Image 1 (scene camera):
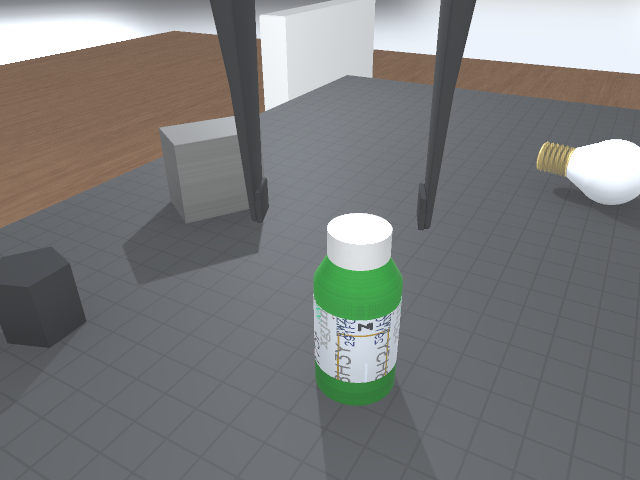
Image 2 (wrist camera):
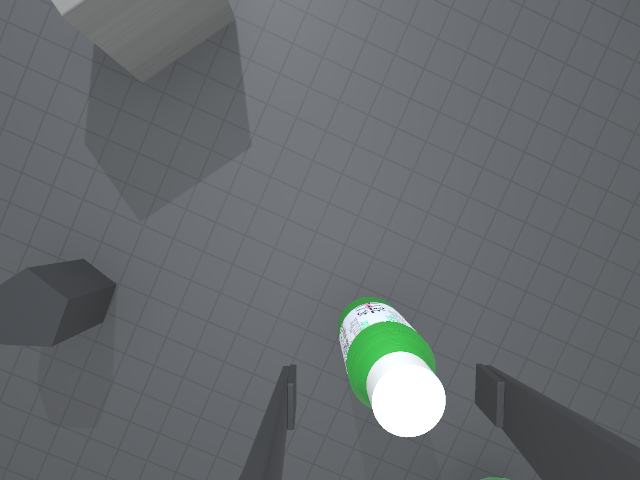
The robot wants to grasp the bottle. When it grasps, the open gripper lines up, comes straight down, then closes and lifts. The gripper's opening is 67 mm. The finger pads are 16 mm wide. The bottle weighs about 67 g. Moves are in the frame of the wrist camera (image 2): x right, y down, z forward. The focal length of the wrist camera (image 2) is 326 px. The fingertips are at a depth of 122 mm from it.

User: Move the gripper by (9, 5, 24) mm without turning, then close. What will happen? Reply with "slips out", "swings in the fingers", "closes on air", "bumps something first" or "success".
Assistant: success

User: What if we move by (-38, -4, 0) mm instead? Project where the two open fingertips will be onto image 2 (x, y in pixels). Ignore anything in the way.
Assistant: (195, 372) and (375, 371)

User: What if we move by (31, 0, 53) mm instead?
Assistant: (361, 340) and (485, 340)

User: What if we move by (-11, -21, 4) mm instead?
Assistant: (269, 325) and (442, 324)

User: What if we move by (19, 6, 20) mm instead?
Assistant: (344, 377) and (497, 376)

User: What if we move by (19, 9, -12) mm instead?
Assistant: (350, 426) and (547, 424)

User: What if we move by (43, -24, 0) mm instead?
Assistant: (412, 319) and (589, 319)

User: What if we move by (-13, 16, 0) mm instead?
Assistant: (260, 427) and (439, 426)

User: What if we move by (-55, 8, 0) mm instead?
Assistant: (148, 406) and (328, 405)
